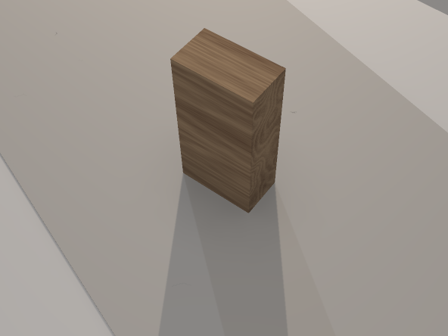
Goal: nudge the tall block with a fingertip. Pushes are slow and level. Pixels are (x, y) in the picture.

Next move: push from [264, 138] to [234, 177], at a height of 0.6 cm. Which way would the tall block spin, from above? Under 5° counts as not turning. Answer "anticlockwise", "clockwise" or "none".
clockwise
